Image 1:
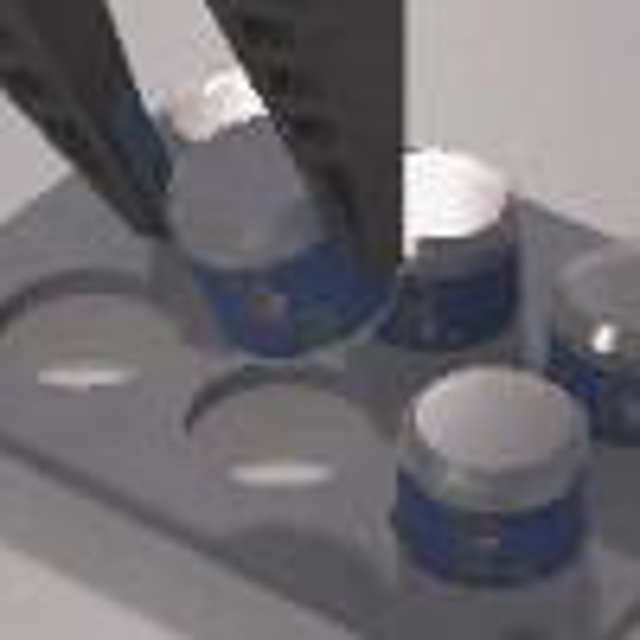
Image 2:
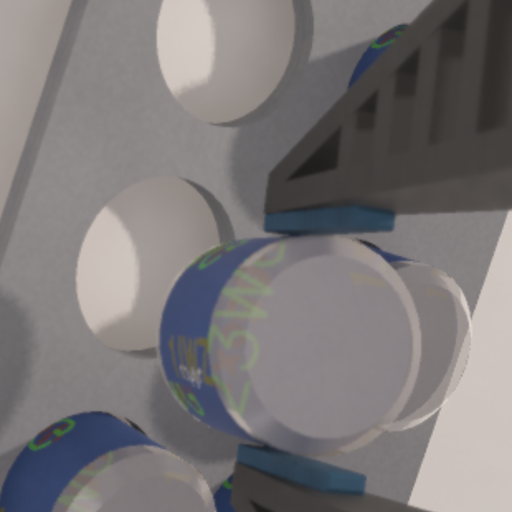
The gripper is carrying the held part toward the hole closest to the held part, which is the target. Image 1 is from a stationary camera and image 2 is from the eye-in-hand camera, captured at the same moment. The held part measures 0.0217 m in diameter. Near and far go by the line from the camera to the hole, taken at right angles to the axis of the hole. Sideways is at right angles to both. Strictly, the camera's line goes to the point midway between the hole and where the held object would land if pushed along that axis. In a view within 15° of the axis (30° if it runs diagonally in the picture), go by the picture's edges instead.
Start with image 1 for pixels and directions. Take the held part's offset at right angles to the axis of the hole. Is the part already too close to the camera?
Yes

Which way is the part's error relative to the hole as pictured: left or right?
Right

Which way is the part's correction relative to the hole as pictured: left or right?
Left

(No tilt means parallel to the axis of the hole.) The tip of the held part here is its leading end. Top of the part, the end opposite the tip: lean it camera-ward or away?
Away

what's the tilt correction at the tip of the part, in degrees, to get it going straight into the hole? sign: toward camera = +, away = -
+8°

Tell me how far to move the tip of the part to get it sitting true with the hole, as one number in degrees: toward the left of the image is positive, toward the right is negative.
17°

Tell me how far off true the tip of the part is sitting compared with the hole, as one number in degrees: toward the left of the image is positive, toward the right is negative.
-17°

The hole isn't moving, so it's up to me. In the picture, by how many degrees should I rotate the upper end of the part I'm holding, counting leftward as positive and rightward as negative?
-17°
